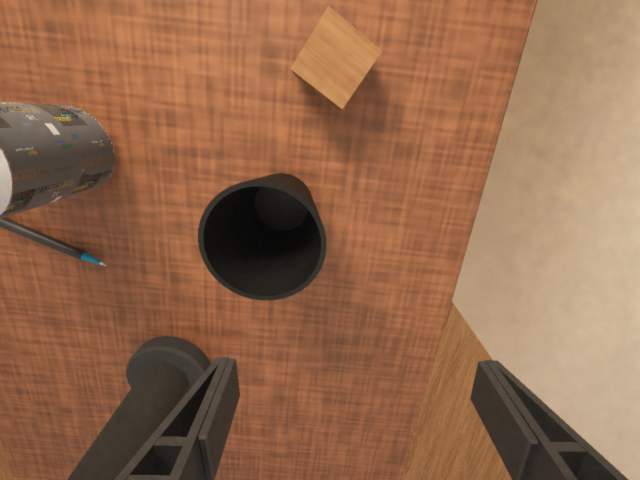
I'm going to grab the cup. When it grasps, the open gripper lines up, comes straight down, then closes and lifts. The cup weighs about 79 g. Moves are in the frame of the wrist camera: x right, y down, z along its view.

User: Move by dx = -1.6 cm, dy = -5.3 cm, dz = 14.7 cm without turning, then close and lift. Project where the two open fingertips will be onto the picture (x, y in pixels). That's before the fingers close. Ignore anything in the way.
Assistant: (265, 224) and (359, 225)

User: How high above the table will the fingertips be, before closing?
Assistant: 6.4 cm

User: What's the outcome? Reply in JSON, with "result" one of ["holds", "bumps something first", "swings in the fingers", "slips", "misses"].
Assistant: {"result": "holds"}

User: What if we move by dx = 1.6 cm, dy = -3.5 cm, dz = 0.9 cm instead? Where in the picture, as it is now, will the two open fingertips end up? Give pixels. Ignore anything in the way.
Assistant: (292, 258) and (508, 260)

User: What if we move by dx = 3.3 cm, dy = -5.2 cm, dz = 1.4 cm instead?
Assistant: (344, 209) and (550, 210)
